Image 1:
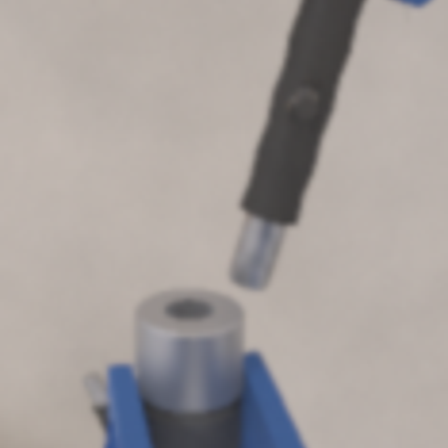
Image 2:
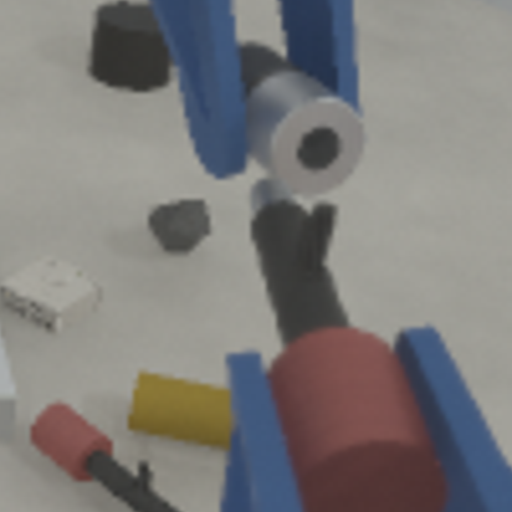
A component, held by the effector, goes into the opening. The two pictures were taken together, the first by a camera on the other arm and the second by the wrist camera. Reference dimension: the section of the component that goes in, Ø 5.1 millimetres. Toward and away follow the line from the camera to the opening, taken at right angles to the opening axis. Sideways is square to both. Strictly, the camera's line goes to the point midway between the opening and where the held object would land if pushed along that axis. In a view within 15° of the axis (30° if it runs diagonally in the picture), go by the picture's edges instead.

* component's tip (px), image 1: x=247, y=282
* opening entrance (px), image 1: x=189, y=309
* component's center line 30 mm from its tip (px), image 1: x=322, y=35
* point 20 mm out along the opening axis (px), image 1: x=188, y=138
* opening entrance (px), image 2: x=319, y=148
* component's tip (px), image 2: x=269, y=194
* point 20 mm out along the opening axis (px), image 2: x=402, y=219
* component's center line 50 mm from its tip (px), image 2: x=356, y=459
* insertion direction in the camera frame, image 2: [-0.34, -0.56, 0.76]
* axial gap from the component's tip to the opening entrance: 1 mm
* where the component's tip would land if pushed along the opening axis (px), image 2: x=264, y=189
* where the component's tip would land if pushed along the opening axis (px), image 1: x=246, y=293
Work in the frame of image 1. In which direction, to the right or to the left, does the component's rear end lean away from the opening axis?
right
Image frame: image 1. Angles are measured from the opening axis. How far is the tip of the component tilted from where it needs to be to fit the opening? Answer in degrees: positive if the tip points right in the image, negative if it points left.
-15°
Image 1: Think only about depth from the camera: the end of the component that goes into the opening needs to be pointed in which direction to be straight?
Away from the camera
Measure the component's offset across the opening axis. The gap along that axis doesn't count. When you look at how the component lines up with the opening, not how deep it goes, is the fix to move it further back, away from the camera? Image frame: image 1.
No
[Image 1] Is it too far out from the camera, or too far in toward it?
Too far out from the camera, 5 mm.
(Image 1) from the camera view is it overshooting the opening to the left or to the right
to the right
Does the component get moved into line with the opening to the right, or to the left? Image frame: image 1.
left
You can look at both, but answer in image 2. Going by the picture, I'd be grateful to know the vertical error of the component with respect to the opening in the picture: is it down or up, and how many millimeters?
Down, 8 mm
